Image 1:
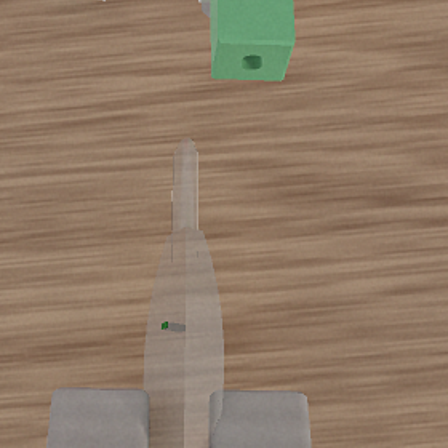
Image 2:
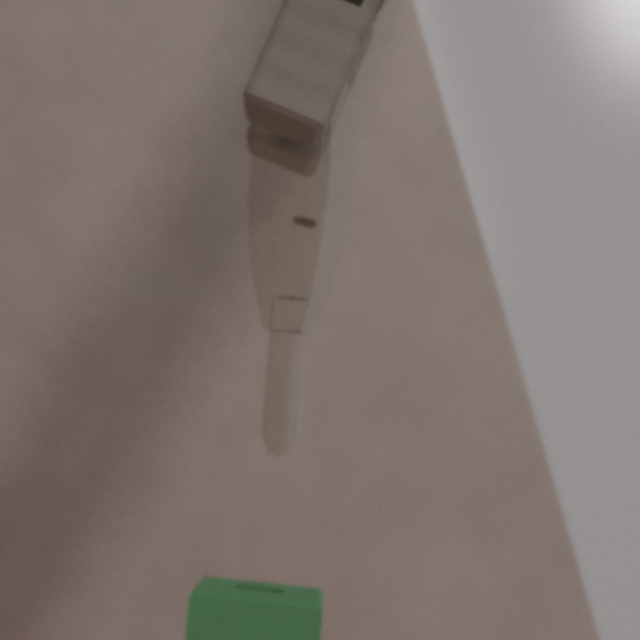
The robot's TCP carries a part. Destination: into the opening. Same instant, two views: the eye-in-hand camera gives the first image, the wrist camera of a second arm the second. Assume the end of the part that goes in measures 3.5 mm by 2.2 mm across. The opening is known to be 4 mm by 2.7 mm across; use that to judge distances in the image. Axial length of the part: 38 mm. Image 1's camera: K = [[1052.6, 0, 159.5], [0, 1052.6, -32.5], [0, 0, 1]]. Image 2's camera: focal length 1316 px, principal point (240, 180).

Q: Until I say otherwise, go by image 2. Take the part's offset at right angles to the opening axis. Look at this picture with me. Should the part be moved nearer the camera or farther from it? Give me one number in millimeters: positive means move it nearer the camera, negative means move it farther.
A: +8.0 mm
